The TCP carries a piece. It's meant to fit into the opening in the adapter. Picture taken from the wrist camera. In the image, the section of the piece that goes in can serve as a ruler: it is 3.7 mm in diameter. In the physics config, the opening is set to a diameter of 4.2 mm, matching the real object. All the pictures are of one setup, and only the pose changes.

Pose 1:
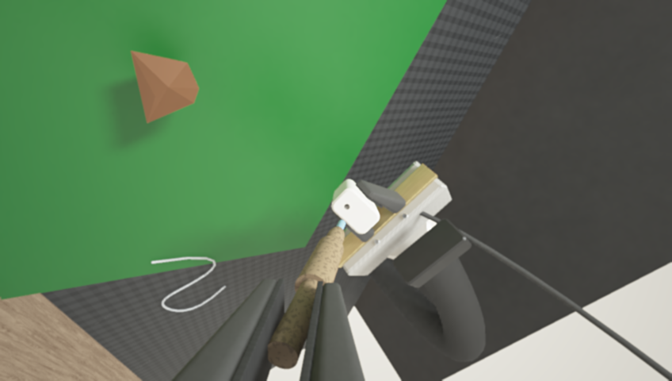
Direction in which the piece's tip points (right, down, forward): [0.20, -0.25, 0.95]

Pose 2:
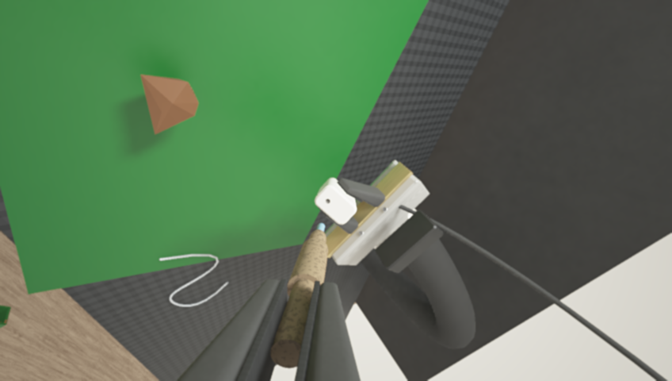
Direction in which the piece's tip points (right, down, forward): [0.03, -0.21, 0.98]

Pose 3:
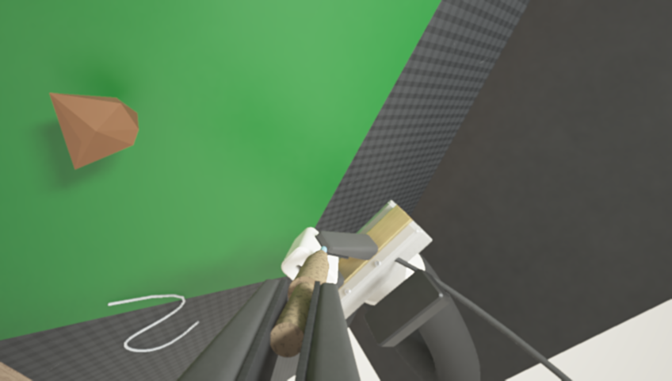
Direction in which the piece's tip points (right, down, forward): [0.05, -0.01, 1.00]

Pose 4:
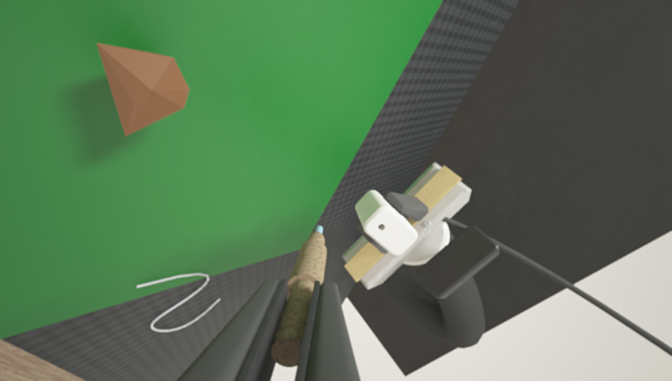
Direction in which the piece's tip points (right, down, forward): [0.02, -0.19, 0.98]

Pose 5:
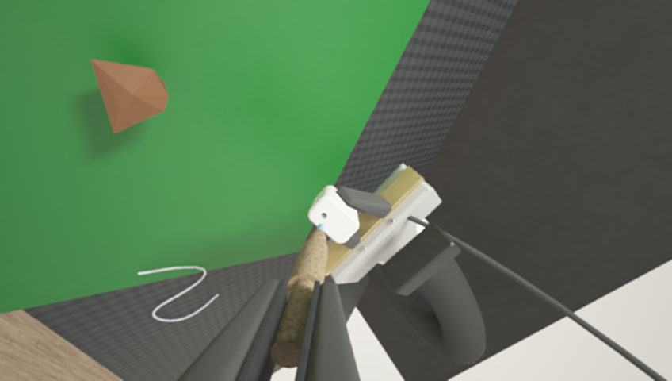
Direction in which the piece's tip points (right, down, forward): [0.03, -0.21, 0.98]
